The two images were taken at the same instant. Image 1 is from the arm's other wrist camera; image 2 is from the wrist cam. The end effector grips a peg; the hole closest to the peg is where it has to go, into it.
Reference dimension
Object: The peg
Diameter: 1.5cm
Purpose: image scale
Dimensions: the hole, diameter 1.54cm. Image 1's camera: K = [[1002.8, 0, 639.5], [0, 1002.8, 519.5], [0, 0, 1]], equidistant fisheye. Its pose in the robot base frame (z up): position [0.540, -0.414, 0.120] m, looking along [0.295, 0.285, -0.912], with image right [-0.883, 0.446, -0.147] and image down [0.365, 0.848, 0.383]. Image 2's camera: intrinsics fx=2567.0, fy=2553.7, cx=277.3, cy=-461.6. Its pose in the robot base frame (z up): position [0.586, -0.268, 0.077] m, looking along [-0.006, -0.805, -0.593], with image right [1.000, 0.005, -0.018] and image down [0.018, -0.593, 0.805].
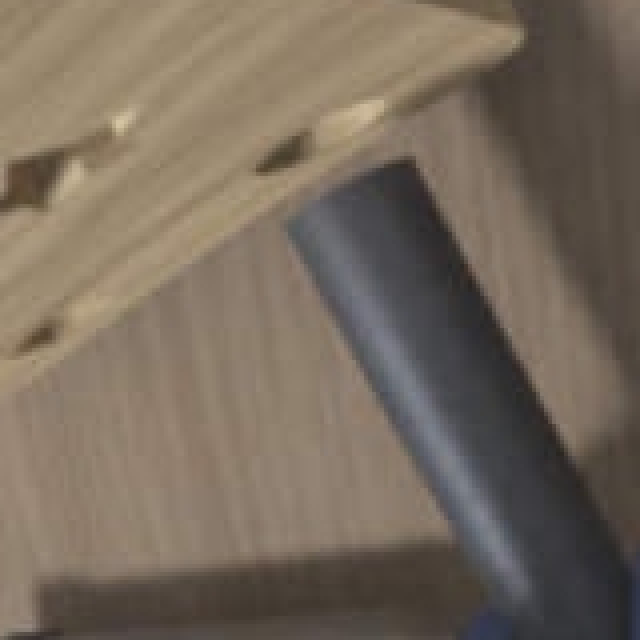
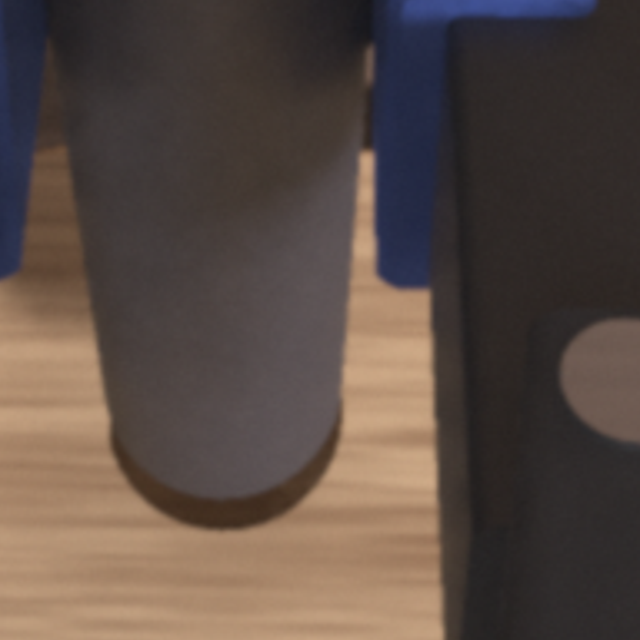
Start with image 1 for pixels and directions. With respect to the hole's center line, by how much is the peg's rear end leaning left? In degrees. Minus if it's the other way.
0
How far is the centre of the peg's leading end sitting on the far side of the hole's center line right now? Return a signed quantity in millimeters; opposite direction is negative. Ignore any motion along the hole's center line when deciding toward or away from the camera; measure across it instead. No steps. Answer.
0
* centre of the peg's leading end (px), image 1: x=348, y=192
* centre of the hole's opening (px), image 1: x=320, y=138
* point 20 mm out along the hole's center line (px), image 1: x=409, y=306
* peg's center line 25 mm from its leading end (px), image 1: x=461, y=403
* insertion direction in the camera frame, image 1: [-0.45, -0.85, -0.29]
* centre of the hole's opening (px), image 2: x=224, y=408
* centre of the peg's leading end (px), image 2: x=223, y=376
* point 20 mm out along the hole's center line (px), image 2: x=220, y=299
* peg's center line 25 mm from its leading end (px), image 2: x=217, y=225
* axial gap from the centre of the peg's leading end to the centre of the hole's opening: 6 mm
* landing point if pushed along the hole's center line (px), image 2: x=224, y=409
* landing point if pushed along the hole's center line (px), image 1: x=320, y=138
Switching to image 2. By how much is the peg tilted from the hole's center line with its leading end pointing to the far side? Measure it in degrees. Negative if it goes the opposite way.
0
